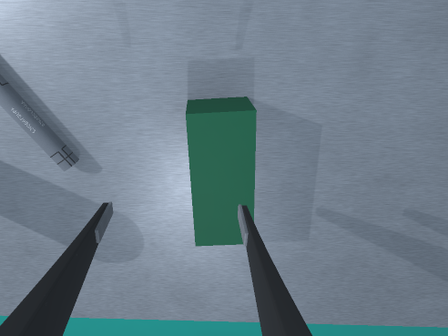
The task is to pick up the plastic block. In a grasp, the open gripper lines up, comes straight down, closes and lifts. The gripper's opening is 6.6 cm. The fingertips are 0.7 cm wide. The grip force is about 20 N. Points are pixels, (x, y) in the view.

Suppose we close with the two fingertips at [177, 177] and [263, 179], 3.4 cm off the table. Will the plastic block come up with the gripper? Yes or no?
Yes
